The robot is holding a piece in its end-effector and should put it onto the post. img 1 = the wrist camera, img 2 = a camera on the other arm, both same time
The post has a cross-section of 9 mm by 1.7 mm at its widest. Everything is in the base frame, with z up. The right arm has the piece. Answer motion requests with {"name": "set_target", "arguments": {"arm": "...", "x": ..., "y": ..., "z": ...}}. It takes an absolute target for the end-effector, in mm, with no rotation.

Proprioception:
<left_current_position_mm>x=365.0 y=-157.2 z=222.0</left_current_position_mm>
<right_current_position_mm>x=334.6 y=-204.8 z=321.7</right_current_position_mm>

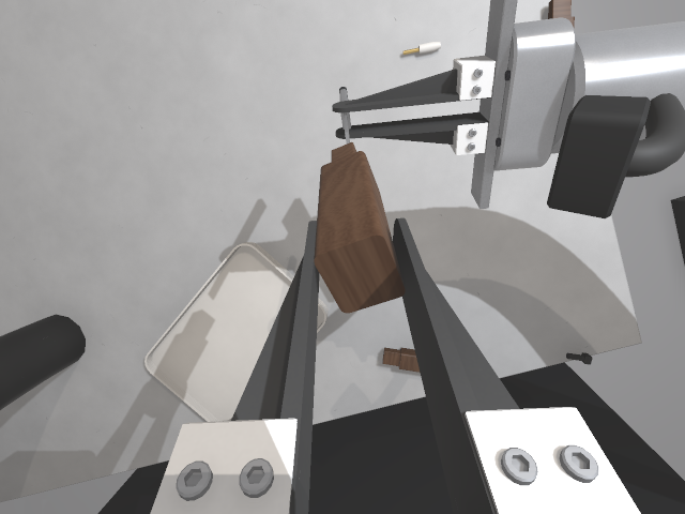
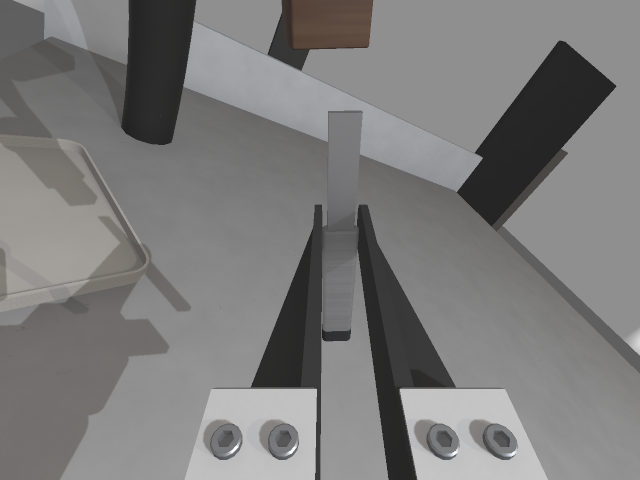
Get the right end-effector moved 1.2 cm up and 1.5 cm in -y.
{"name": "set_target", "arguments": {"arm": "right", "x": 334.6, "y": -219.8, "z": 333.7}}
